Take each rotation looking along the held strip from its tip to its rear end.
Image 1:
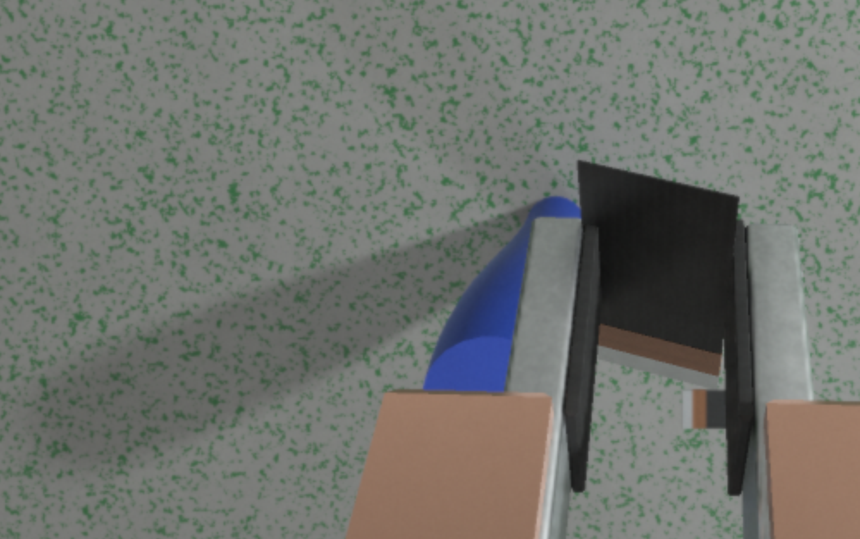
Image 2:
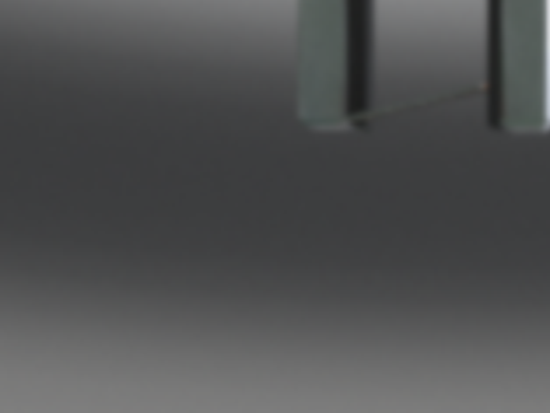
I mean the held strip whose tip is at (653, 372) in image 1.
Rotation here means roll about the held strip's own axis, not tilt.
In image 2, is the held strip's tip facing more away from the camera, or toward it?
Toward

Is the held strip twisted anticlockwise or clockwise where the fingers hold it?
Anticlockwise
